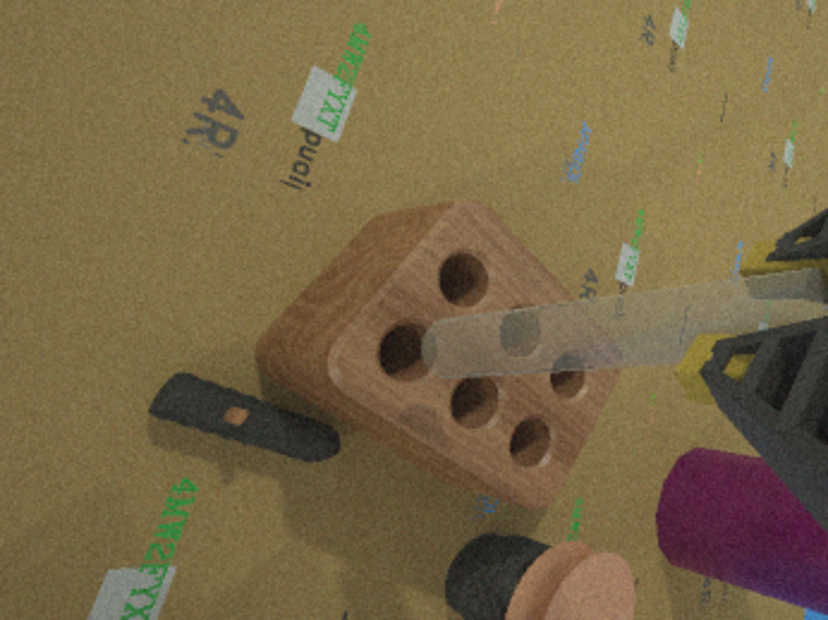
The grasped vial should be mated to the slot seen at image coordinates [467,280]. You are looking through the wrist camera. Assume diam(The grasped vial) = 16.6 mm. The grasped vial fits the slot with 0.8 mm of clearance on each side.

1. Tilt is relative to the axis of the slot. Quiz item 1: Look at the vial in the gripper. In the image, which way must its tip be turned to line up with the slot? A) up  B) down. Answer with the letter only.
A
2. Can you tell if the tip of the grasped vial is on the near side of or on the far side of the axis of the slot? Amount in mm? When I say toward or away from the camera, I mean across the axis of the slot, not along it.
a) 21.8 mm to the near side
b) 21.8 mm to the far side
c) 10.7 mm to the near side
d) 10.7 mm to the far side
a
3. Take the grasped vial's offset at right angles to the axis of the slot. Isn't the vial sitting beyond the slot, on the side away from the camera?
No
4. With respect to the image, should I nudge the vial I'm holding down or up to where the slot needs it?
up
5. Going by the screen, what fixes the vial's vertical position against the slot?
Bring it higher
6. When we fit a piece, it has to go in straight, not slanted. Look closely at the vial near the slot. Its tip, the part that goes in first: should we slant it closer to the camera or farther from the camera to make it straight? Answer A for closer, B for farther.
B
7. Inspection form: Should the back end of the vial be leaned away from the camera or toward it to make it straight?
The back end should be leaned 6° toward the camera.
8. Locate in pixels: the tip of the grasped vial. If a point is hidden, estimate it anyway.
(446, 348)
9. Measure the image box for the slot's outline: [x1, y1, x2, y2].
[441, 253, 491, 307]
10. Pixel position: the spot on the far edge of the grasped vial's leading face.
(468, 347)
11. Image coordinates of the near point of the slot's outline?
(441, 278)
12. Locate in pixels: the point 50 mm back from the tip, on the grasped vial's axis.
(585, 334)
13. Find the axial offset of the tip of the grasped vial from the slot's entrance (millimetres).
25.1 mm
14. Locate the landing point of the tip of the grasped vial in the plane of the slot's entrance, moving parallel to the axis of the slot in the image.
(399, 345)
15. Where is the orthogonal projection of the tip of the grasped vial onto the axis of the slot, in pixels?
(514, 278)
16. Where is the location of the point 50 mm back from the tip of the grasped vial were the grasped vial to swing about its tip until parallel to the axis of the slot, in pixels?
(569, 358)
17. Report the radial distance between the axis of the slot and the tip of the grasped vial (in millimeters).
30.2 mm
